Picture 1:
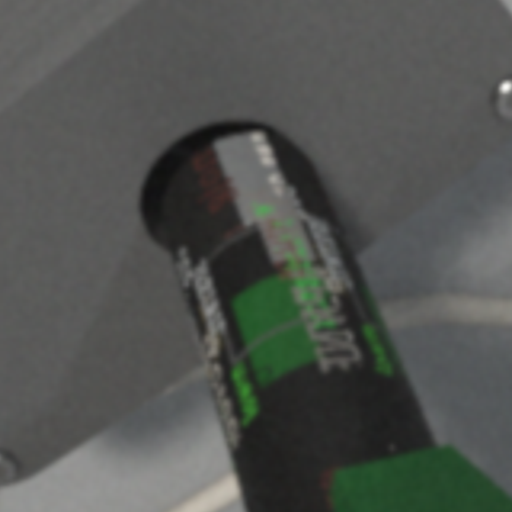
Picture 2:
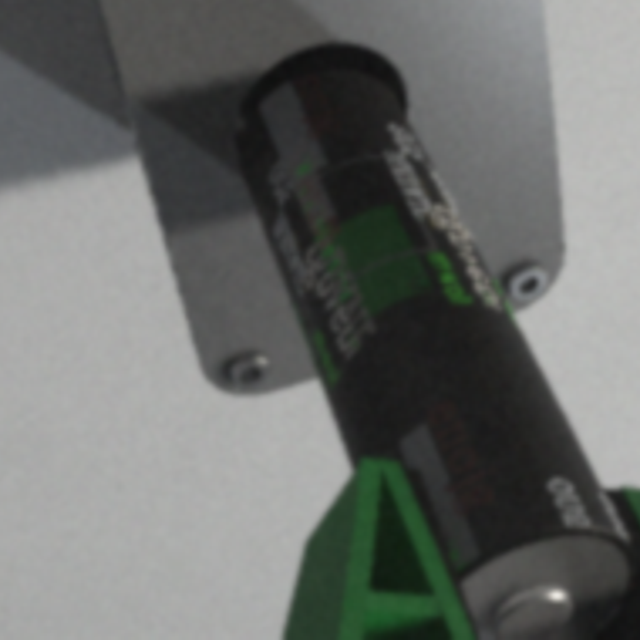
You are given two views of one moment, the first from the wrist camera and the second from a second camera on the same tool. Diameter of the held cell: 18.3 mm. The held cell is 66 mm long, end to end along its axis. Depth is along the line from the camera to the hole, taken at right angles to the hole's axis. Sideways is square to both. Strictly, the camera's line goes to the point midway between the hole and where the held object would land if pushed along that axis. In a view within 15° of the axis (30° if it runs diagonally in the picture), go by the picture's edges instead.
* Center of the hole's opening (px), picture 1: (223, 193)
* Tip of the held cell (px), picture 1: (239, 200)
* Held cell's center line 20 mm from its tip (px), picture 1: (283, 316)
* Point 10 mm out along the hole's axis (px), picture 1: (244, 247)
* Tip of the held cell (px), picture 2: (320, 140)
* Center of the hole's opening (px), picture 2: (322, 120)
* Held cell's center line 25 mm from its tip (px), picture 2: (388, 288)
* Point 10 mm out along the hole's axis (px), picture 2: (348, 174)
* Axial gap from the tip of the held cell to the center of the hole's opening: 1.7 mm
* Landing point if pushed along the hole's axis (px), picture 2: (316, 131)
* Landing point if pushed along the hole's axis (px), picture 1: (236, 191)
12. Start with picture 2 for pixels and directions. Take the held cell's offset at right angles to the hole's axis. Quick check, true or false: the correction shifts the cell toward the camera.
True
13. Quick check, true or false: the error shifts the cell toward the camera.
False
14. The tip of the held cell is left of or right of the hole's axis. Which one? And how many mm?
1.1 mm left
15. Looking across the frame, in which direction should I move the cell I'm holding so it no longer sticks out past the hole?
To the right.
